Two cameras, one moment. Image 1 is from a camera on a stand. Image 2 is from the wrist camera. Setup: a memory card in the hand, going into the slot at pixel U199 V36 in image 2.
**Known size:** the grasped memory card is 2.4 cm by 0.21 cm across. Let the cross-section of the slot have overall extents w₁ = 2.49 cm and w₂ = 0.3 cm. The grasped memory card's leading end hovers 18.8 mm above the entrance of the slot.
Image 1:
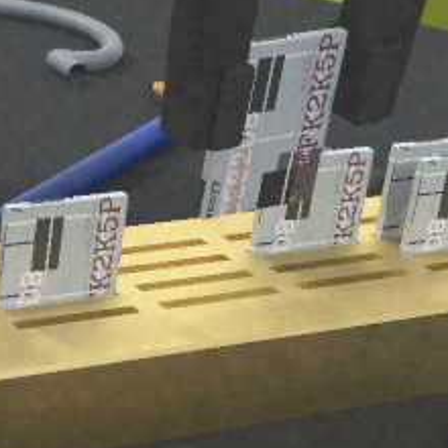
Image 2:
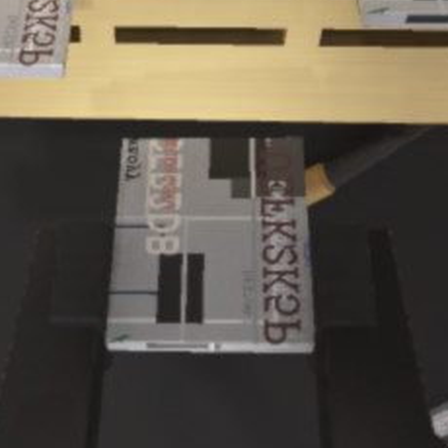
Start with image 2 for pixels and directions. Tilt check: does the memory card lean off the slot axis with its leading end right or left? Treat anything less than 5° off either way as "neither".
neither
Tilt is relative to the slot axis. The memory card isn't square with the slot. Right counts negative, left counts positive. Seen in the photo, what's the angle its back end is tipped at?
2°
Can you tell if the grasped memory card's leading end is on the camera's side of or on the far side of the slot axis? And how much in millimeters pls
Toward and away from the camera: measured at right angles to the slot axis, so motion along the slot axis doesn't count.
far side, 3.7 mm
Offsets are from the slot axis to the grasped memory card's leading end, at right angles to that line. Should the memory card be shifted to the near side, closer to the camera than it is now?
Yes
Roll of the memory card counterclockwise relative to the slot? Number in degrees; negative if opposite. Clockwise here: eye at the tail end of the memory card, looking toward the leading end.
4
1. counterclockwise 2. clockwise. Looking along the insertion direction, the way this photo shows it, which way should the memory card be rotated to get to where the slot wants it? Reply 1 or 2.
2
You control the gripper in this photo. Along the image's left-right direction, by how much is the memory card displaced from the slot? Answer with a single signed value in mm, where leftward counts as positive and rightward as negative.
-1.2 mm
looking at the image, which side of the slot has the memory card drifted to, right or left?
right
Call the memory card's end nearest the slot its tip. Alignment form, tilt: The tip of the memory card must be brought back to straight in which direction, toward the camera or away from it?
The tip must be brought back 5° away from the camera.
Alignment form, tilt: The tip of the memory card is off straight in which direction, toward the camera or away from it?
The tip is off straight by 5° toward the camera.
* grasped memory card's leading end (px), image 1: (253, 207)
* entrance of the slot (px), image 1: (219, 297)
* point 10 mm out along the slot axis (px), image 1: (227, 247)
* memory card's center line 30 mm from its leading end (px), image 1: (286, 48)
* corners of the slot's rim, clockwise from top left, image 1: (156, 302), (271, 286), (280, 292), (165, 309)
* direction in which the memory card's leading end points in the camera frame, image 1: [-0.05, 0.85, 0.53]
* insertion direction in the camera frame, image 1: [-0.05, 0.89, 0.45]
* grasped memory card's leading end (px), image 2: (211, 142)
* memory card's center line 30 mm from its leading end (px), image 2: (209, 332)
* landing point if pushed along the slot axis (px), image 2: (208, 56)
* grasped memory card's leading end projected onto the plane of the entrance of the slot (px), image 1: (237, 304)
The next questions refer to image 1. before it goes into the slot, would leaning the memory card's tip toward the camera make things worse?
no
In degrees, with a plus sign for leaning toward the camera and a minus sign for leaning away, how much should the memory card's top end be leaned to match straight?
-5°
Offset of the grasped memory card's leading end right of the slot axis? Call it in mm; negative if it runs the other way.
3.3
